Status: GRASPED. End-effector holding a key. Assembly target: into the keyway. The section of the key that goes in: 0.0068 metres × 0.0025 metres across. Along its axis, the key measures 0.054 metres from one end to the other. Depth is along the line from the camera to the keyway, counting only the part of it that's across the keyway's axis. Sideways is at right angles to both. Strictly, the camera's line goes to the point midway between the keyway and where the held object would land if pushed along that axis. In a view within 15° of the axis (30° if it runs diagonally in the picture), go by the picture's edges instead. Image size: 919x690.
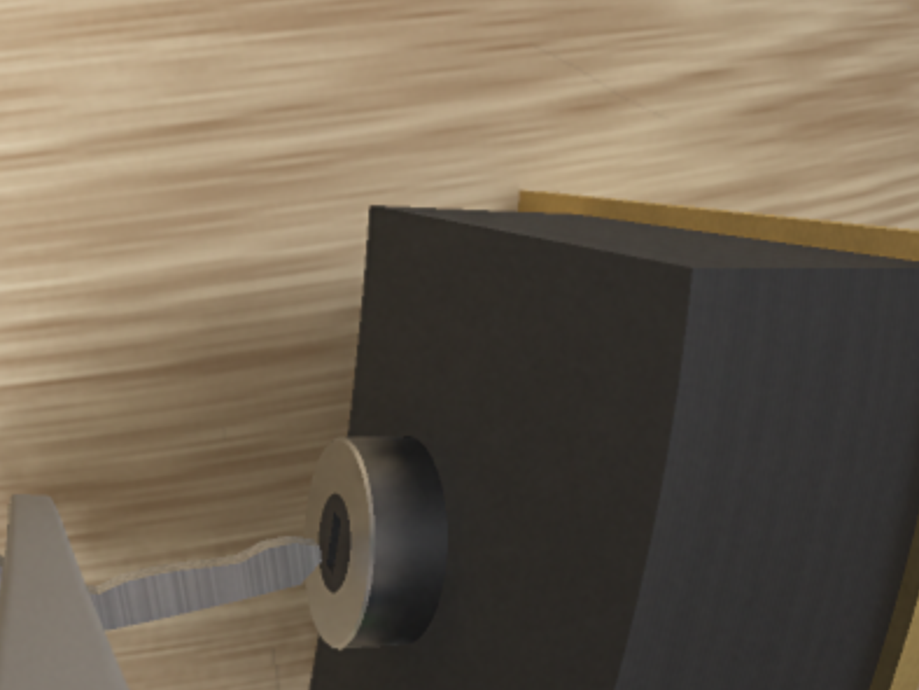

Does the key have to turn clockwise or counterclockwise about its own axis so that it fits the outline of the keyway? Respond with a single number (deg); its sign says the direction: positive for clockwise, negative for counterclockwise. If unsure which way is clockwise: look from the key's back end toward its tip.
0

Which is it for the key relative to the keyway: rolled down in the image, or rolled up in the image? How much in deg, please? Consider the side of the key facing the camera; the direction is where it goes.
0°

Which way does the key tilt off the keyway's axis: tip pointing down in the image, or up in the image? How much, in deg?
14° up

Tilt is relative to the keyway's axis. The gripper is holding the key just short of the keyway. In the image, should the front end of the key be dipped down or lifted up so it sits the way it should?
down

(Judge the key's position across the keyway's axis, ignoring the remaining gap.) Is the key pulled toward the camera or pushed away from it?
pulled
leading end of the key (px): (317, 550)
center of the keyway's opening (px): (334, 543)
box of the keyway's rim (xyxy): [326, 511, 341, 574]
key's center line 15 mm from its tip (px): (199, 580)
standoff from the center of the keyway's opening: 2.9 mm
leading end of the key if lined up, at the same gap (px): (312, 543)
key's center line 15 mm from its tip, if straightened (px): (198, 551)
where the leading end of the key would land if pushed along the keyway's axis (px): (339, 549)
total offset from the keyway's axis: 2.5 mm
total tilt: 15°
